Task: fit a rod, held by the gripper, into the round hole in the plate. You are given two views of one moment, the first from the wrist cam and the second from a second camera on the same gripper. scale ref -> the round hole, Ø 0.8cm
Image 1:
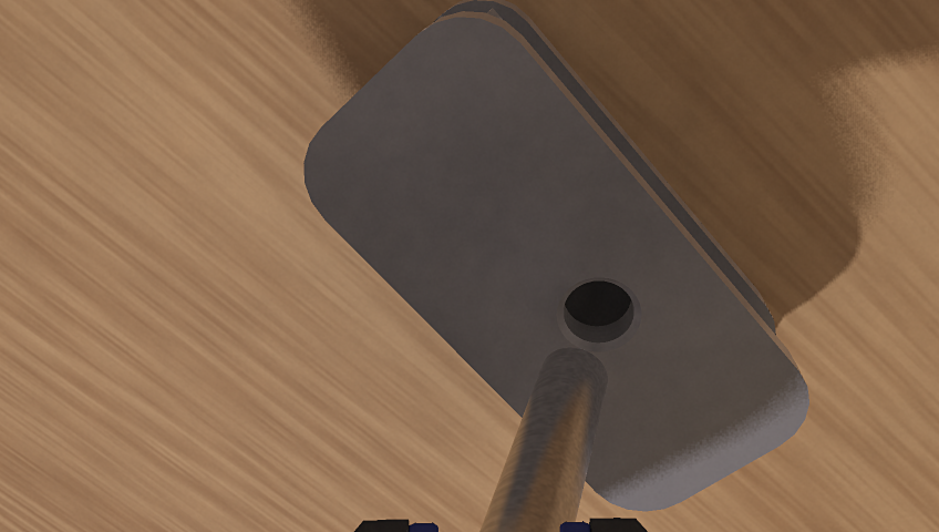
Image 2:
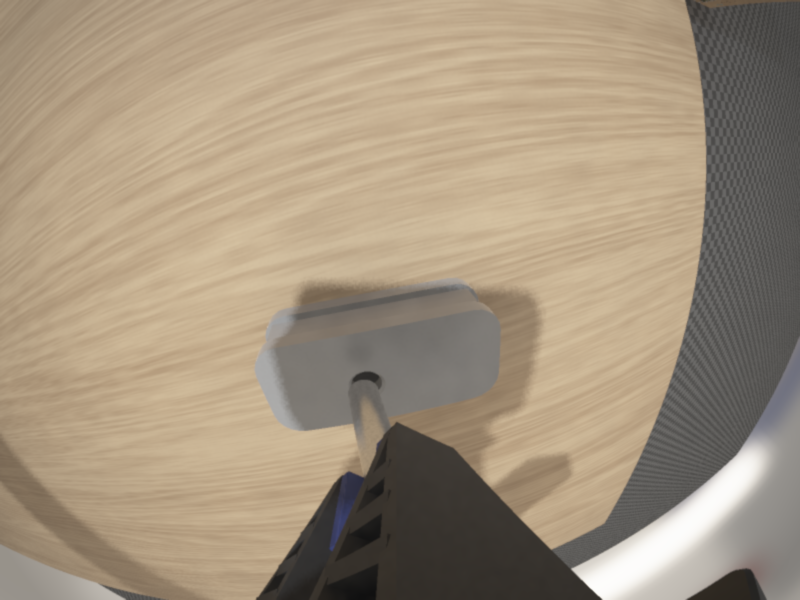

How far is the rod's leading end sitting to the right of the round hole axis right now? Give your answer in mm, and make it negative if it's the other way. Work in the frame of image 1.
-3.0
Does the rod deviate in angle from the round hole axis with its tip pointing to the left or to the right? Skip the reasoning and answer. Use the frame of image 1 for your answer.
Right
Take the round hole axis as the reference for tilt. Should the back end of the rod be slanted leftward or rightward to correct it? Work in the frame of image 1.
It should be slanted rightward.
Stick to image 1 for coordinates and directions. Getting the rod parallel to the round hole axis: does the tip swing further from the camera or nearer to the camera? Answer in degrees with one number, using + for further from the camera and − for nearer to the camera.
1.3
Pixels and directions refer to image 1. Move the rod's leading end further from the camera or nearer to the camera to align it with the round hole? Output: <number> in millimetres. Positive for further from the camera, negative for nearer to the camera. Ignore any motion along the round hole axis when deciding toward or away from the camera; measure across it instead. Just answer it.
-3.2
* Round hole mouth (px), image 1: (598, 315)
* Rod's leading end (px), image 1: (574, 376)
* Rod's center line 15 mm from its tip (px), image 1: (546, 468)
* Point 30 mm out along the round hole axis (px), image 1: (613, 493)
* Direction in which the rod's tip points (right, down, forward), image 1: [0.28, -0.43, 0.86]
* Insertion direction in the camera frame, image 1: [0.11, -0.41, 0.90]
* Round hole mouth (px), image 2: (367, 385)
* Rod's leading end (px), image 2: (363, 393)
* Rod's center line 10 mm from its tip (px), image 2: (369, 417)
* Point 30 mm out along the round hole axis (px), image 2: (381, 482)
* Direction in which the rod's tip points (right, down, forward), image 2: [-0.22, -0.27, 0.94]
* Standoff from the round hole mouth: 7.7 mm
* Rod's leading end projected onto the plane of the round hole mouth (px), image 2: (361, 373)
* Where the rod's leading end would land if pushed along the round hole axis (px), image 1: (573, 340)
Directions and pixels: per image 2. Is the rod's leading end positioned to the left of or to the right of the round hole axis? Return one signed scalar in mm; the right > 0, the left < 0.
-1.1
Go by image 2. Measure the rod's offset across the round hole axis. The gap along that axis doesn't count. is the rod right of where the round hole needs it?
no
